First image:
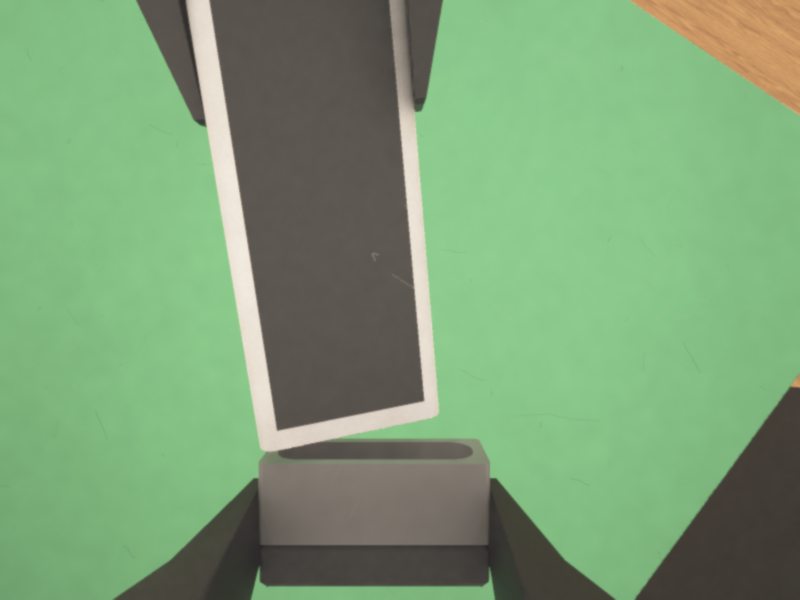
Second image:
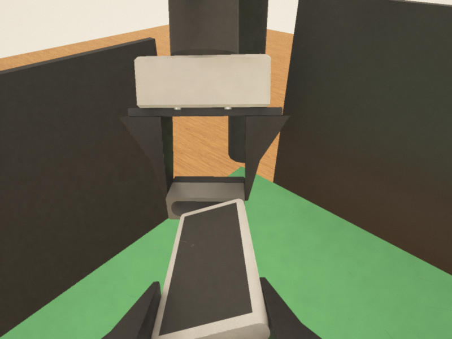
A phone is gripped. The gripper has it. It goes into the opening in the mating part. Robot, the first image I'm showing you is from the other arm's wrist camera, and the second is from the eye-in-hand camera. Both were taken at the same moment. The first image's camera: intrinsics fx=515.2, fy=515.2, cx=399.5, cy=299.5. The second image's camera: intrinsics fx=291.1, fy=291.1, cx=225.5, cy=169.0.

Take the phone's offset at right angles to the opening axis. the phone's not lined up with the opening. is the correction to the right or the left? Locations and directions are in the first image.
to the right
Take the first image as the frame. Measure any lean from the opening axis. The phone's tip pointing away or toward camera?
away
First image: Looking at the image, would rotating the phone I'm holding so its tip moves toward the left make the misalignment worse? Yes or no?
No
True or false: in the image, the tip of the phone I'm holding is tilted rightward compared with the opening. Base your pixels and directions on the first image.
True
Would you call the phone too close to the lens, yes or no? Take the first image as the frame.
Yes
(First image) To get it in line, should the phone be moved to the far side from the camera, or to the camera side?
To the far side from the camera, 2.9 mm.
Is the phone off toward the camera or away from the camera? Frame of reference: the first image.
toward the camera
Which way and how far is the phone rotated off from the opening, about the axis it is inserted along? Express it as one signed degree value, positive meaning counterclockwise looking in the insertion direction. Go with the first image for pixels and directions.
+15°
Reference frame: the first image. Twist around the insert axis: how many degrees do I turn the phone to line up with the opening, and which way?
15°, clockwise
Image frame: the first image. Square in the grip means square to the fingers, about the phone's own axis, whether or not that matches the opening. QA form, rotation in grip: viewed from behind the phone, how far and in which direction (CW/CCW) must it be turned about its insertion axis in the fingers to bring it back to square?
15° CW
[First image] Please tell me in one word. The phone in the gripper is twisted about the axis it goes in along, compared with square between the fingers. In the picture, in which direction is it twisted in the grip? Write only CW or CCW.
CCW
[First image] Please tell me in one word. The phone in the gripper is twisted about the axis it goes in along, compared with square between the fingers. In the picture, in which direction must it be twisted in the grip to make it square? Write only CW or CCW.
CW
